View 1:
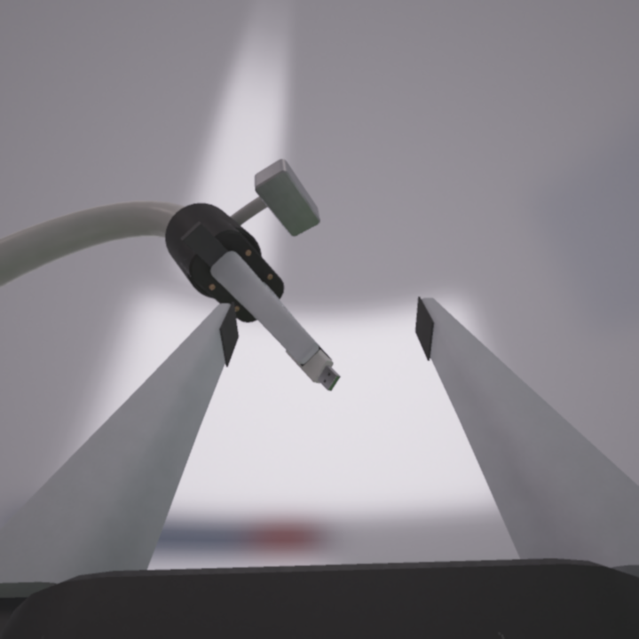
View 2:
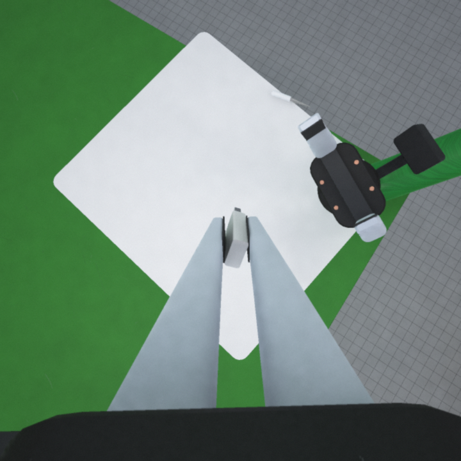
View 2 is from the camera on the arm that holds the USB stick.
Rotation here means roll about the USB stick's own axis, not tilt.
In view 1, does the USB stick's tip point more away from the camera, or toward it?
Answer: toward

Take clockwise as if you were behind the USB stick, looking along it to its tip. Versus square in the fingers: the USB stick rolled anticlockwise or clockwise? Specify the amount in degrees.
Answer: clockwise, 19°

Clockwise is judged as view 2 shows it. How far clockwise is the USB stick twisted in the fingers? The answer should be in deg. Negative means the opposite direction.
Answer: 19

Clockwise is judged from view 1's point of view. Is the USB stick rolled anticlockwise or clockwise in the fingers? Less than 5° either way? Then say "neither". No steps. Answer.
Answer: anticlockwise

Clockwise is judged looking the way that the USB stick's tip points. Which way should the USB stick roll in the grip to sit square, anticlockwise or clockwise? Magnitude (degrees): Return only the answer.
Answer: anticlockwise, 19°
